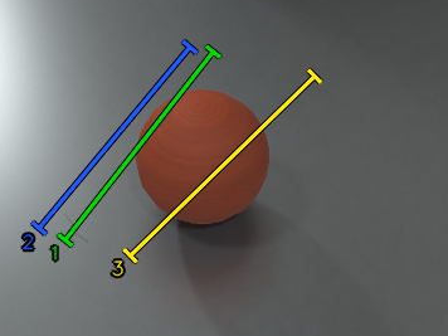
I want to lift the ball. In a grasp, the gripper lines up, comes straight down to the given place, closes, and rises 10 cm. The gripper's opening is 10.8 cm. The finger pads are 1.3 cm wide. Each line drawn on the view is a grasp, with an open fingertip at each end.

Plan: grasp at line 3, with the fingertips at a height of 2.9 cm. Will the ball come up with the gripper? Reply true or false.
true
